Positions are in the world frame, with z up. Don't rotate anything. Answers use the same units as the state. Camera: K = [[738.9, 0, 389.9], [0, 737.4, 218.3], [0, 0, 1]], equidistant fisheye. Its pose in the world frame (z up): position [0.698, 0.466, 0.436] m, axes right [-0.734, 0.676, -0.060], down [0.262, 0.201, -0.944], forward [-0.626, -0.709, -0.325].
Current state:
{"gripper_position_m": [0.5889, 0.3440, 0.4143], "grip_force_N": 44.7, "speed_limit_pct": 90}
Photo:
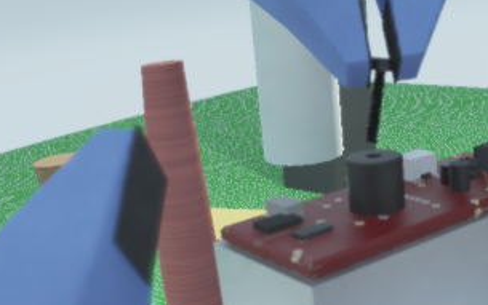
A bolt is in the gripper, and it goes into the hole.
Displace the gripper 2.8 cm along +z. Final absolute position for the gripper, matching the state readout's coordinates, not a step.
[0.5889, 0.3440, 0.4423]
